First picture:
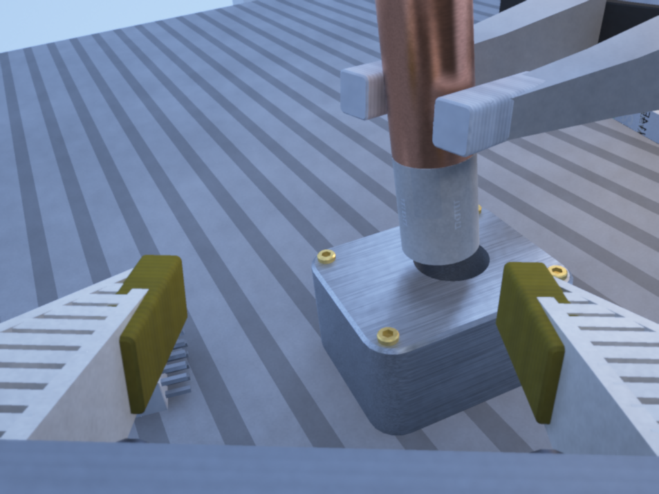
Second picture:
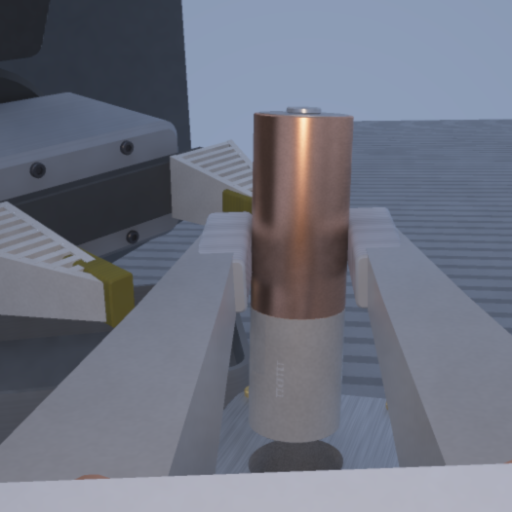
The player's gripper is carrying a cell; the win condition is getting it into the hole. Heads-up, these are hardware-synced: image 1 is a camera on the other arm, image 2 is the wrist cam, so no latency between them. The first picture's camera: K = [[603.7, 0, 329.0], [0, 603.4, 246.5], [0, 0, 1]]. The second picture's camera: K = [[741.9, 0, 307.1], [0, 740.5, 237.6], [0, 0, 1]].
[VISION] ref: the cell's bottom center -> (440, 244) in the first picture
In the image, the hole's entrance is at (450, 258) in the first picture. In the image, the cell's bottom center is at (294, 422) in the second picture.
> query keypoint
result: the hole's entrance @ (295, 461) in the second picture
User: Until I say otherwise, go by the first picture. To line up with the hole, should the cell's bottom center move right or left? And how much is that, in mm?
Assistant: 3.0 mm right
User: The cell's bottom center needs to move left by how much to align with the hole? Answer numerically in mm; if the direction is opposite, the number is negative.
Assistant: -3.0
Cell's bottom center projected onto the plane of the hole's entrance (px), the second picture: (295, 450)
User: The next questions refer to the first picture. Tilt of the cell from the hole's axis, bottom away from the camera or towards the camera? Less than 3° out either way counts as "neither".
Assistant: neither
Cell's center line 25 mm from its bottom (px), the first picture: (434, 161)
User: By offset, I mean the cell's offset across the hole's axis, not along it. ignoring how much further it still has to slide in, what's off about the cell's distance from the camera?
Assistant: it's too close
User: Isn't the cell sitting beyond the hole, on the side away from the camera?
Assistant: No
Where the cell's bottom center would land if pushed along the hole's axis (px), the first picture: (439, 265)
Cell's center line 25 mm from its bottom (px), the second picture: (297, 318)
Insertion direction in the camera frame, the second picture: [0.03, 0.97, 0.23]
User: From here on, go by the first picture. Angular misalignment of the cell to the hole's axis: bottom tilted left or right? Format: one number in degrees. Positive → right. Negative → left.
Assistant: 4
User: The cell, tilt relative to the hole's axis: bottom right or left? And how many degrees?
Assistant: 4° right
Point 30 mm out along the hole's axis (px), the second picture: (291, 336)
